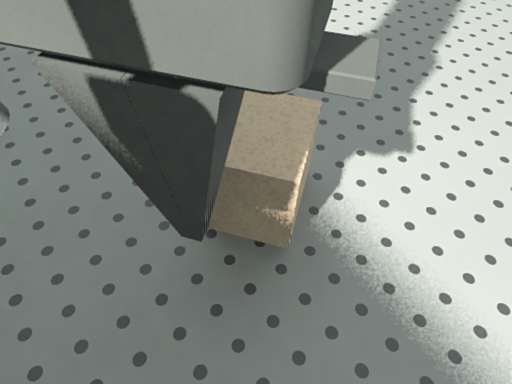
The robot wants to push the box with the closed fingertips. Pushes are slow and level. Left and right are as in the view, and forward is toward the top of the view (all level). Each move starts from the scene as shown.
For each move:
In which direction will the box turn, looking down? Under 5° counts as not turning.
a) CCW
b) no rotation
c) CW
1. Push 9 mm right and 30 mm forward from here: c
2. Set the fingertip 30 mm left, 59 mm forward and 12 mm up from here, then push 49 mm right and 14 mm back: b
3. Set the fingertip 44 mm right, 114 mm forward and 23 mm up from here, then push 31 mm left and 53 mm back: a
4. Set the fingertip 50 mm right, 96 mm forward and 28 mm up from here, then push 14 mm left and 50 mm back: b
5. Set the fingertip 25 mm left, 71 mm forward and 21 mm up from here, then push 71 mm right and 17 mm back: c
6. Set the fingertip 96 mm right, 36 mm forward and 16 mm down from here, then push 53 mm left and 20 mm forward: a
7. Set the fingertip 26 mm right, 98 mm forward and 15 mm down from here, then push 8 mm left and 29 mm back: a
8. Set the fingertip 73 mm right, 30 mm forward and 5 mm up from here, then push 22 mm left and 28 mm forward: a
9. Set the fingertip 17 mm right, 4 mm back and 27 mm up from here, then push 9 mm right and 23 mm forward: b
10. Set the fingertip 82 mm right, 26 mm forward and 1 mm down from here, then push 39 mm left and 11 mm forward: b
